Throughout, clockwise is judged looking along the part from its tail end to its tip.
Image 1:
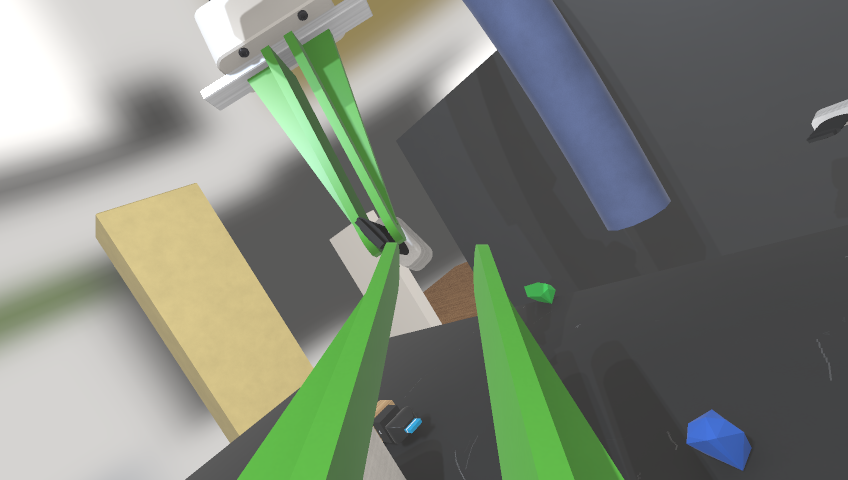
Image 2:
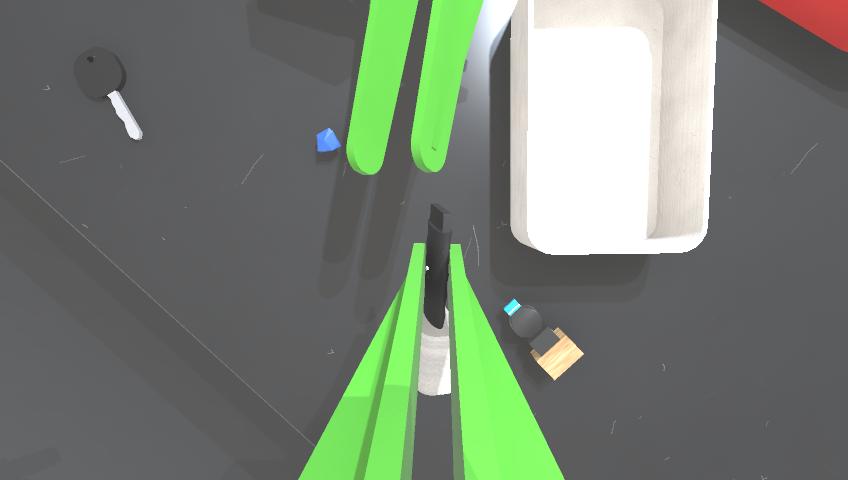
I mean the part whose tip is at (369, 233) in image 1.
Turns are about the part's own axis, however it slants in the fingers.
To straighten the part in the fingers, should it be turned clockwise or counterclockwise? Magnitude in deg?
17° counterclockwise
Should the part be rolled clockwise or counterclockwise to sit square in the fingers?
Counterclockwise
